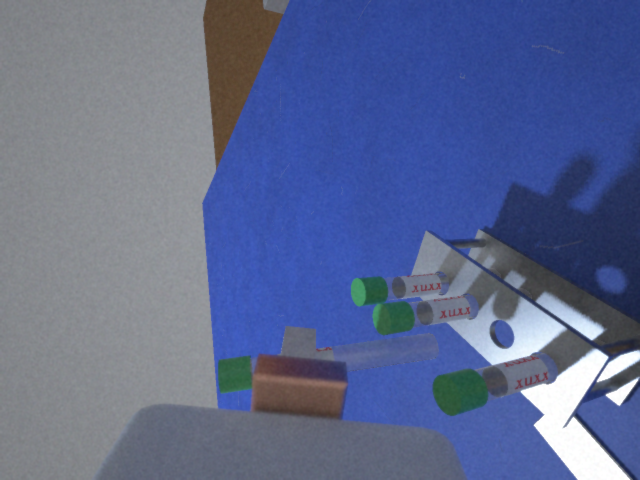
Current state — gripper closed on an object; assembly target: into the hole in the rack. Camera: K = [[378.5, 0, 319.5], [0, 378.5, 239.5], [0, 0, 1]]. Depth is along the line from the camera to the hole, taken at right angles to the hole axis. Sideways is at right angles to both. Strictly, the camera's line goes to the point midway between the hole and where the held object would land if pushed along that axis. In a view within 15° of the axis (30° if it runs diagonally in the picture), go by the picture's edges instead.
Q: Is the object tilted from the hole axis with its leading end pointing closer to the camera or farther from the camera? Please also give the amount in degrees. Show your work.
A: If it were straight, the object would be seen about 50° from end-on
It's seen about 68° from end-on
Its back end leans 68 - 50 = 18° farther from the camera, so its leading end points closer to the camera
Answer: 18 deg closer

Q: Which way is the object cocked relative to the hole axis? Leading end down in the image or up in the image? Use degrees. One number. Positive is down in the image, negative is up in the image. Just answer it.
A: 3

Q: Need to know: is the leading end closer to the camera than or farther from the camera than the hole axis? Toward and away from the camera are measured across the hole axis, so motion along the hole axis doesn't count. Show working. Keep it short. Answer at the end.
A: Leading end at [433, 345], hole at [501, 334]
Gap along the axis ≈ 25.1 mm
Pushed straight in, it lands at [478, 336]
Its miss has a component of 22.5 px farther from the camera
Scale that way ≈ 1.92 px/mm
Offset = 22.5 / 1.92 = 11.7 mm
Answer: Farther
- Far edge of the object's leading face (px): [429, 346]
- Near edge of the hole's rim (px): [513, 331]
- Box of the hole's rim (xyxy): [489, 319, 514, 349]
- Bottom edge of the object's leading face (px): [436, 357]
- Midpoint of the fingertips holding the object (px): [297, 360]
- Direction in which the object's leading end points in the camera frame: [0.99, -0.10, 0.14]
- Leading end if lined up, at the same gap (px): [454, 343]
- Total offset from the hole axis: 11.8 mm
